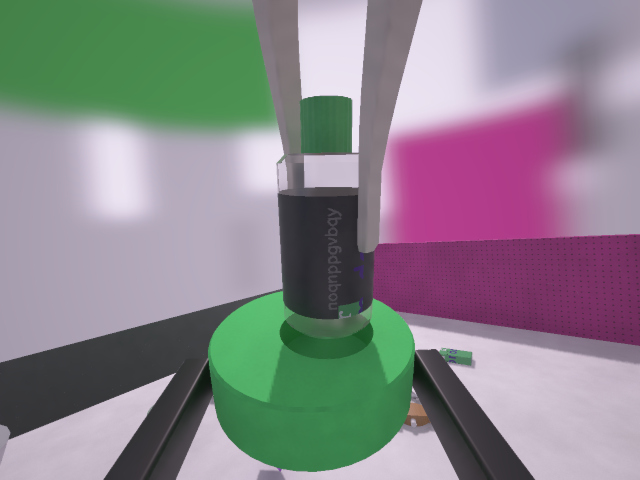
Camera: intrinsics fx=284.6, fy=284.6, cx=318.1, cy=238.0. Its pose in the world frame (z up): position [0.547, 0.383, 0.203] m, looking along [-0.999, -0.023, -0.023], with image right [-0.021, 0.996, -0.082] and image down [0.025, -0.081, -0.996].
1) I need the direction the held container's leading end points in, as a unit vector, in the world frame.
[-0.23, -0.07, -0.97]
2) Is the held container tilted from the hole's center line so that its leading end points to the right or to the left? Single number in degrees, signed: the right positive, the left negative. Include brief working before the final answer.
Leading end at [327, 317]
50 mm back along its center line: [326, 133]
If it were straight, that would be at [326, 133]
The difference has a component of 0.3 px to the right
At about 4.11 px/mm, that's 0.3 / 4.11 = 0.1 mm
Its tail end leans asin(0.1 / 50) = 0° that way
=> 0
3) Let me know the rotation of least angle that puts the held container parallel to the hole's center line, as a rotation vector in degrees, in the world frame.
[0, 0, 0]
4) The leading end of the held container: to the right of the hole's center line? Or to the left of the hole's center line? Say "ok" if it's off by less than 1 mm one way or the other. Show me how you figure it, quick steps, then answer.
Leading end at [327, 317], hole at [326, 328]
Gap along the axis ≈ 3.8 mm
Pushed straight in, it lands at [328, 328]
Its miss has a component of 1.8 px to the right
Scale that way ≈ 3.42 px/mm
Offset = 1.8 / 3.42 = 0.5 mm
=> ok
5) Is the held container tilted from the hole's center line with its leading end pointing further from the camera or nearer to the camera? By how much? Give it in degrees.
0 degrees
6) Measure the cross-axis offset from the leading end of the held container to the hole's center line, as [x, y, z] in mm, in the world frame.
[-0.3, -0.5, 0.1]
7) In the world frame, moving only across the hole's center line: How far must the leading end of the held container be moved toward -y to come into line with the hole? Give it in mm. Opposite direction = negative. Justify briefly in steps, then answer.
Move to the right ≈ -0.5 mm, along [0.01, 1.00, -0.07]
Move further from the camera ≈ 0.3 mm, along [-0.97, 0.02, 0.23]
y: -0.5 × 1.0 + 0.3 × 0.02 = -0.5 mm
=> +0.5
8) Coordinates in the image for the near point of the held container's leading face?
[328, 339]
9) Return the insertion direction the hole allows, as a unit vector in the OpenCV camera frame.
[0.02, 0.97, 0.26]
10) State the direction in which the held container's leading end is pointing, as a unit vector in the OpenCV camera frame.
[0.02, 0.97, 0.26]
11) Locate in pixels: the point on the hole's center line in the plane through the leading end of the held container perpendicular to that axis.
[326, 316]
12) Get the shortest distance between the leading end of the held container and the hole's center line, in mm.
0.6
